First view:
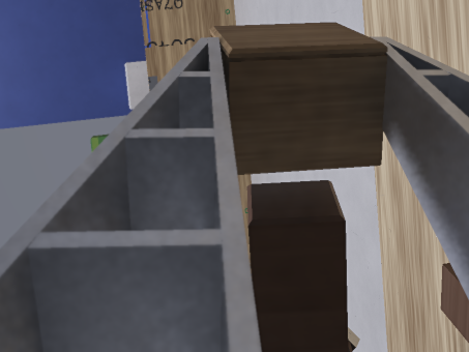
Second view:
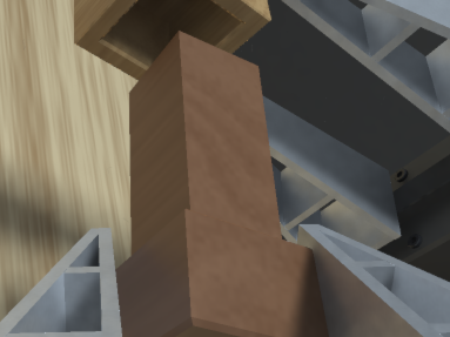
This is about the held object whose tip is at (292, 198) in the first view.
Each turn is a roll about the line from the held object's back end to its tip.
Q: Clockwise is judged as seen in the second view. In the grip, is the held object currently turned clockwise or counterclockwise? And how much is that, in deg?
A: clockwise, 28°
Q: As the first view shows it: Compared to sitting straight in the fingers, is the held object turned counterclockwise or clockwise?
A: counterclockwise
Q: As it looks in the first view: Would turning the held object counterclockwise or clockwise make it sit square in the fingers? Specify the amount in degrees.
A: clockwise, 28°
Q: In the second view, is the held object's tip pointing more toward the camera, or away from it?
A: away
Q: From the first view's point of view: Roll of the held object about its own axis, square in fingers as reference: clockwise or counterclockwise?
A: counterclockwise
